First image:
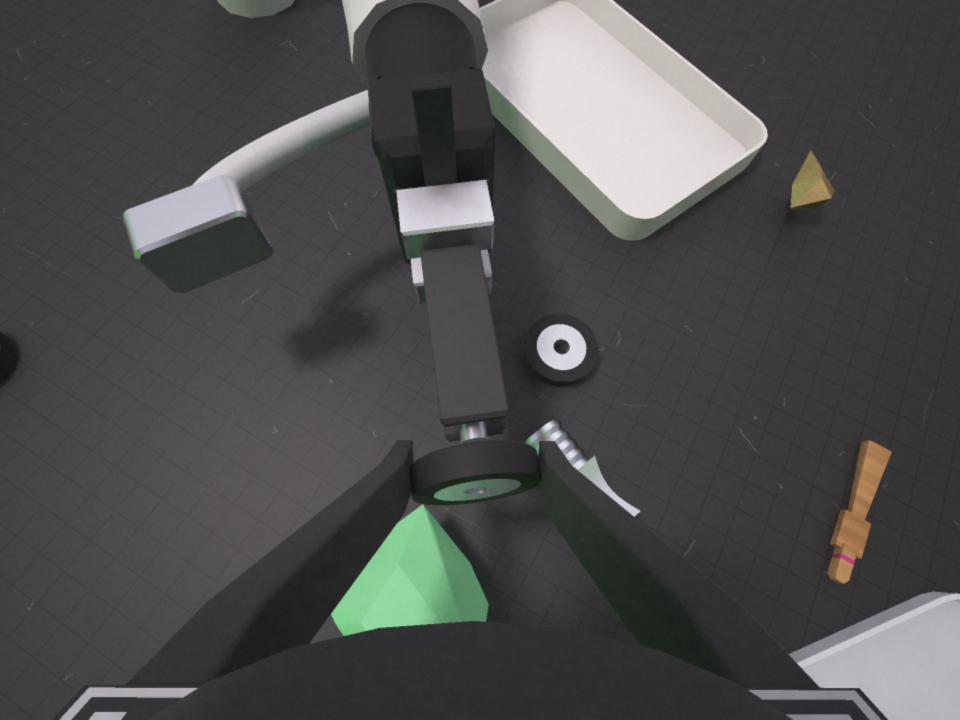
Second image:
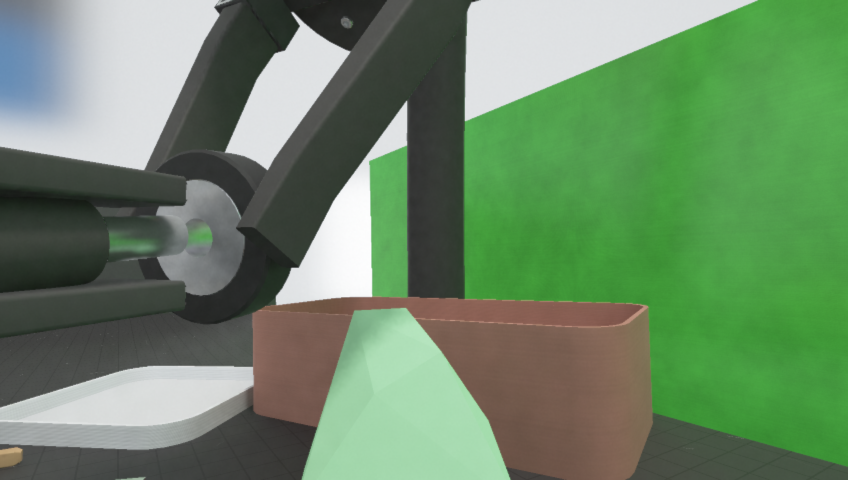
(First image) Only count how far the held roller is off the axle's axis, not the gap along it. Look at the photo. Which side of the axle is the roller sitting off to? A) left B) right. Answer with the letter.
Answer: A
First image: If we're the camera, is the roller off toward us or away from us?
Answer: away from us
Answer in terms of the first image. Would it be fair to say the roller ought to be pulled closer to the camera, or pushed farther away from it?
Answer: pulled
